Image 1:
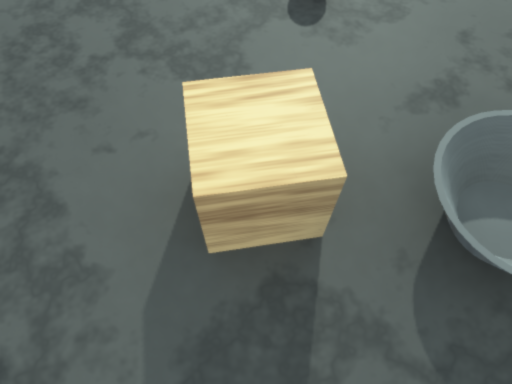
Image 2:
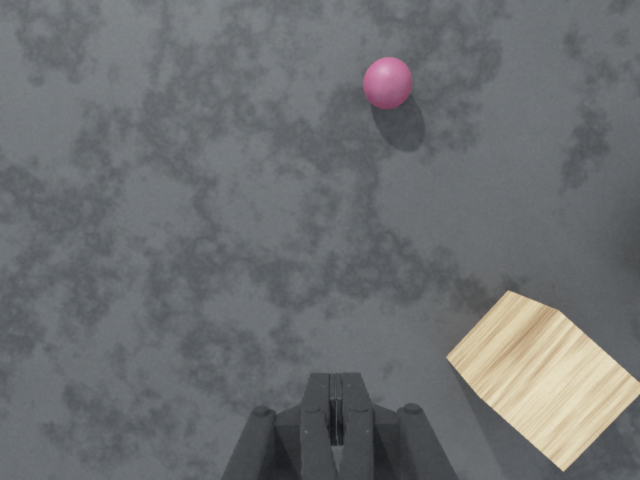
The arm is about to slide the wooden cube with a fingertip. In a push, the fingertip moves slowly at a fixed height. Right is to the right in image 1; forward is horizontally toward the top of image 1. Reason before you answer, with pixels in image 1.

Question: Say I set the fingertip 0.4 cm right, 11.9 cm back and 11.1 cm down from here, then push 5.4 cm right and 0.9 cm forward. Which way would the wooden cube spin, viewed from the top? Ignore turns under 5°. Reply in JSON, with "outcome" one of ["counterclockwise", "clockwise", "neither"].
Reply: Center of mass: (257, 165)
Path: (113, 227) to (220, 212)
Looking along the push, its line passes 1.3 cm right of the center of mass.
Pushing on the right turns it counterclockwise.
Answer: {"outcome": "counterclockwise"}
